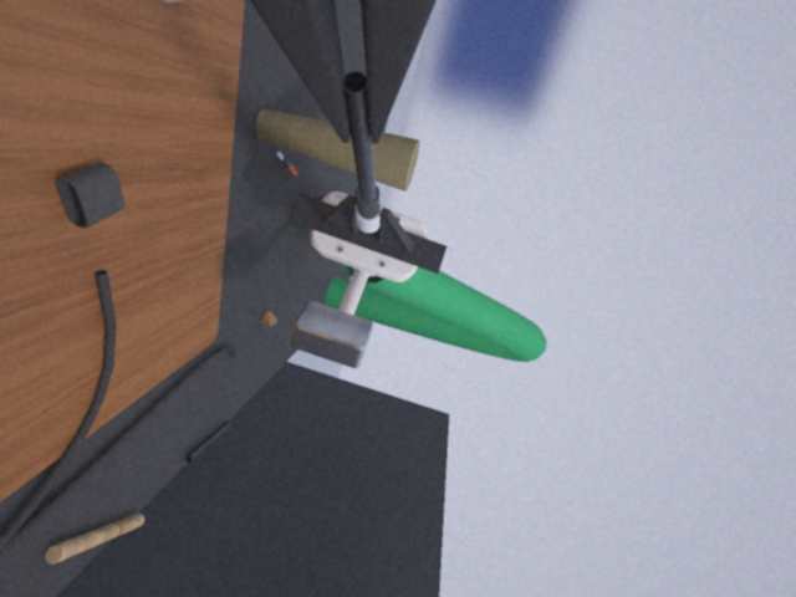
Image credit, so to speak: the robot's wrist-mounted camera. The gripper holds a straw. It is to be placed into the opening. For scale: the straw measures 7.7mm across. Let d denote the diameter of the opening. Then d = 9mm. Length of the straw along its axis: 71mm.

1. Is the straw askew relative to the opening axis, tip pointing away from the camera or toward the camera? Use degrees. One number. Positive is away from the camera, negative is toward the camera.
-11
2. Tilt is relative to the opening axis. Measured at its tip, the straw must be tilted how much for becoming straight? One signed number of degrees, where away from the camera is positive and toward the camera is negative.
+11°
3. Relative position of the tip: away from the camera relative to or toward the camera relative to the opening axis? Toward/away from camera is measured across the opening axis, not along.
toward
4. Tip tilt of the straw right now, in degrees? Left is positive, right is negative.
-2°
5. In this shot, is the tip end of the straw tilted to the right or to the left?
It's tilted to the right.
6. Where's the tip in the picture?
(368, 194)
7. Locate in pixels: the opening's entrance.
(367, 193)
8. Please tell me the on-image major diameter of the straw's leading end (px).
16 px
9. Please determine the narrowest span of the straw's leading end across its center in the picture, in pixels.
15 px
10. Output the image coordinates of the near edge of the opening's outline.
(368, 202)
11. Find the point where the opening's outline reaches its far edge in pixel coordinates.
(367, 184)
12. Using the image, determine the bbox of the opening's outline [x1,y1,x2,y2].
[358, 184, 376, 202]
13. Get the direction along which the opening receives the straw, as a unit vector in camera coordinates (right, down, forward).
[-0.07, 0.03, 1.00]
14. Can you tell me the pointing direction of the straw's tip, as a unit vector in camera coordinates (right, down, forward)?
[-0.02, 0.21, 0.98]
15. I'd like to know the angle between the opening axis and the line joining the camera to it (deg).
16°
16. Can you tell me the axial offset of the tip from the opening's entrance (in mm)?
10.1 mm
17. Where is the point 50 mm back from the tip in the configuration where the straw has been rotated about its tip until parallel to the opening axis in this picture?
(366, 153)
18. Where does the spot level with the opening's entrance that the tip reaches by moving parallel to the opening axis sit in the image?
(368, 200)
